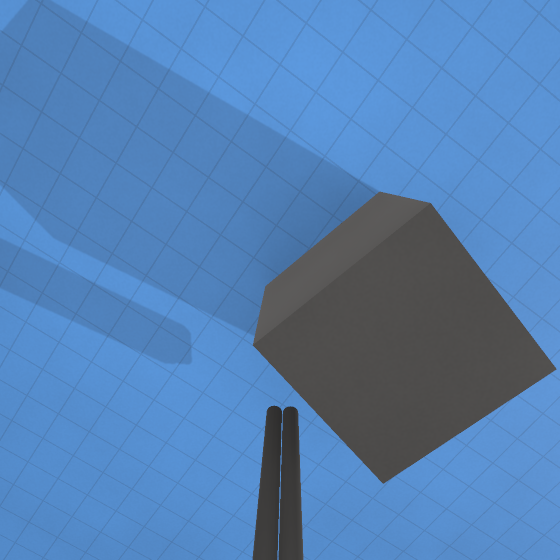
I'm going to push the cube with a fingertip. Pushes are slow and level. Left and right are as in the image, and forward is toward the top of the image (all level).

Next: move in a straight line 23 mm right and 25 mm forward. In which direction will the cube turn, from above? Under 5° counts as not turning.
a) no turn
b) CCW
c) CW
b

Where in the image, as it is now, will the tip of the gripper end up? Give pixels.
(371, 341)
